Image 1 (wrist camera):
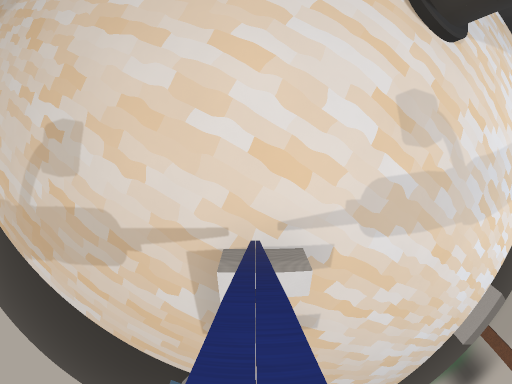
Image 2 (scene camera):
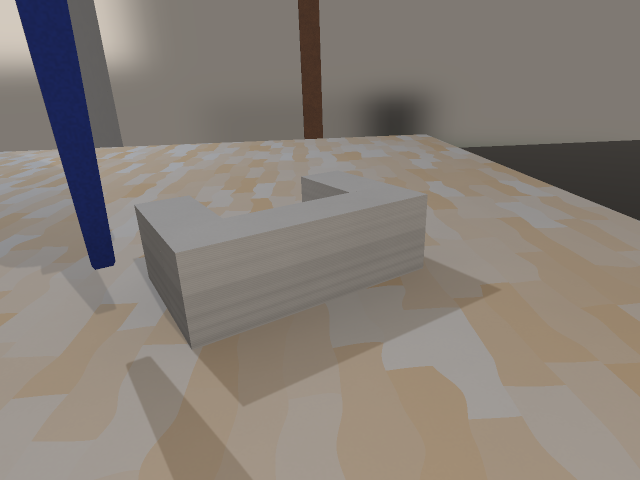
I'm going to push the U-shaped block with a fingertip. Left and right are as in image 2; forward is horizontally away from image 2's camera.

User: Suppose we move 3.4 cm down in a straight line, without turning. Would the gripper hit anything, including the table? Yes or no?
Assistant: Yes
